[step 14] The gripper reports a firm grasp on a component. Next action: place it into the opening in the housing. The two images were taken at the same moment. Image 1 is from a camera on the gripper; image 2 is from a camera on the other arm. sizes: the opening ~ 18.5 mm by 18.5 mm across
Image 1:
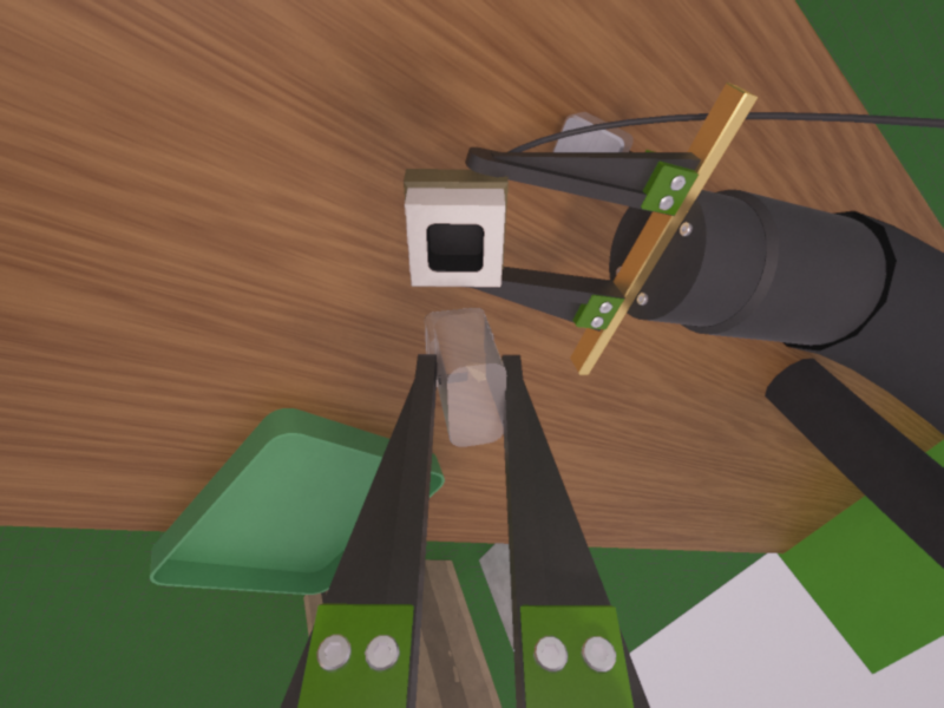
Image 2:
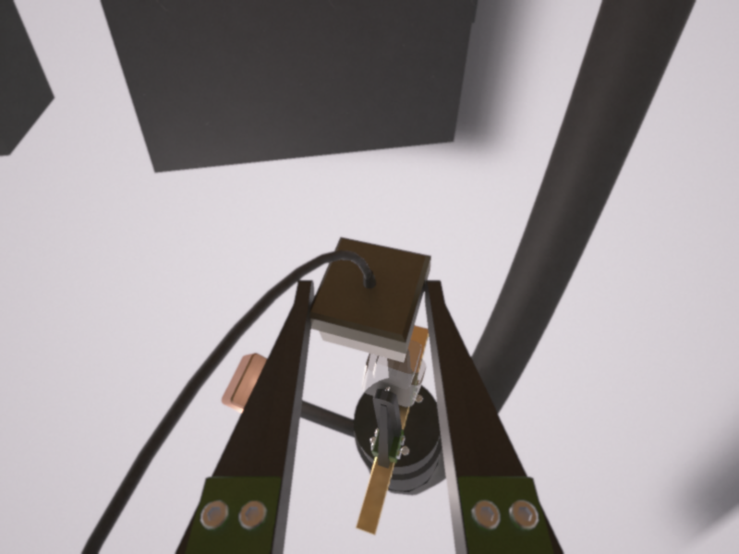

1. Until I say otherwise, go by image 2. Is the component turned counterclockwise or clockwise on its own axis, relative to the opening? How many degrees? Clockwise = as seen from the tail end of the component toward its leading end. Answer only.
0°

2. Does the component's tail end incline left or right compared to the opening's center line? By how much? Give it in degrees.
Left, 11°

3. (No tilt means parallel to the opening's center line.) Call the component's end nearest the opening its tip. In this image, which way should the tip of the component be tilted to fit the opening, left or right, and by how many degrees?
Left, 11 degrees
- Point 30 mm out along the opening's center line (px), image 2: (379, 345)
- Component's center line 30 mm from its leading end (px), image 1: (474, 398)
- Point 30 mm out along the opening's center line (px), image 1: (453, 305)
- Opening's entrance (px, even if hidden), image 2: (375, 314)

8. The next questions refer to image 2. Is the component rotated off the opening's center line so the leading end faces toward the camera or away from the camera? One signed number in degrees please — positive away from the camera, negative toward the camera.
+8
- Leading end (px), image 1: (454, 333)
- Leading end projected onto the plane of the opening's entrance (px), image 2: (397, 321)
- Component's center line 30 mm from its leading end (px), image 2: (390, 384)
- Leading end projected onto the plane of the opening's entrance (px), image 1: (456, 271)
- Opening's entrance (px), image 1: (455, 248)
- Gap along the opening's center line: 32.2 mm
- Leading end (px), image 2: (399, 353)
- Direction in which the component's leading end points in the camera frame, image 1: [-0.20, -0.59, 0.78]

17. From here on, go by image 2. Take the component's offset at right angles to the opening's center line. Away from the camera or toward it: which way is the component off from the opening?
toward

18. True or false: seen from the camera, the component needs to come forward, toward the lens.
False
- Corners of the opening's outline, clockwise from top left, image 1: (426, 224), (483, 224), (482, 272), (428, 271)
